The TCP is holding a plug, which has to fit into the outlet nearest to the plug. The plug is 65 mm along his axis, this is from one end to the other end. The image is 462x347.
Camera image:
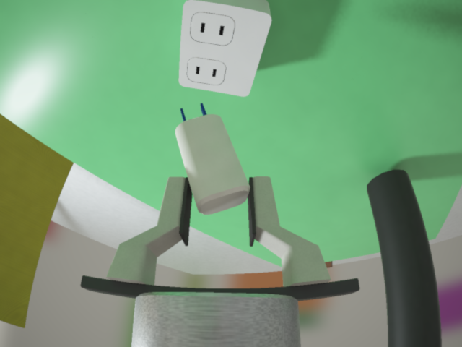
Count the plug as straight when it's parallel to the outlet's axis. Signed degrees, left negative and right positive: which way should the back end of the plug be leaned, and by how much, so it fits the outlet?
-24.8°
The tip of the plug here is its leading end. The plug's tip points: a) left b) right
a
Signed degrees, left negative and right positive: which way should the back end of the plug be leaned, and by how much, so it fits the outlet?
-24.8°
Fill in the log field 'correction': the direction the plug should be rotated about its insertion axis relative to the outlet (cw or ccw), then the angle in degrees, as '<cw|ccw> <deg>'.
cw 9.8
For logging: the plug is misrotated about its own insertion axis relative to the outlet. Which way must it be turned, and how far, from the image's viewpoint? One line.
clockwise 9.8 degrees
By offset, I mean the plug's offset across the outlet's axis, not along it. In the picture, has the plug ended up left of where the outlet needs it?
Yes
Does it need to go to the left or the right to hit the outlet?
right
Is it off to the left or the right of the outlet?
left
